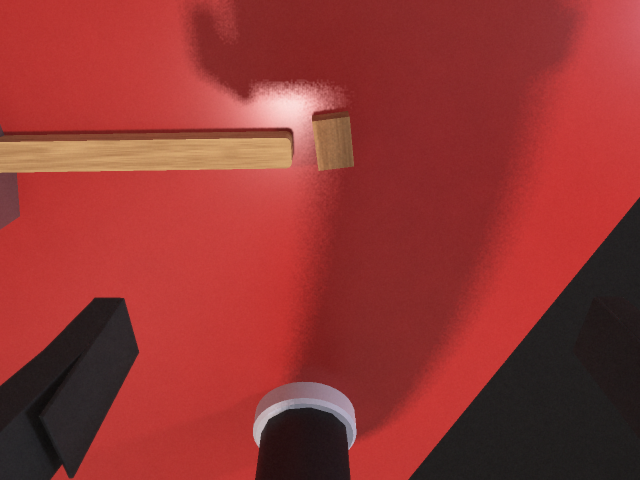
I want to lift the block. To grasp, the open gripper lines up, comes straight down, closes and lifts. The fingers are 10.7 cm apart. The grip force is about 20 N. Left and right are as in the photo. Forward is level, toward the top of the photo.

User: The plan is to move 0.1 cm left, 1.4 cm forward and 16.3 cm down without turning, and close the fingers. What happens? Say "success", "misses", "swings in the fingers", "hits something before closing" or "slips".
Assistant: success

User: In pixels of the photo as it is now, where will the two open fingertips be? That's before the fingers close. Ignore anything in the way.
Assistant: [237, 116] and [425, 116]

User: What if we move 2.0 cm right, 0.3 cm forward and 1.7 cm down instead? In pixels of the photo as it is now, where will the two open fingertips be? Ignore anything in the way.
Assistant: [229, 276] and [623, 276]

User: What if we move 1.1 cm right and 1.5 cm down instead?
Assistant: [195, 289] and [591, 288]
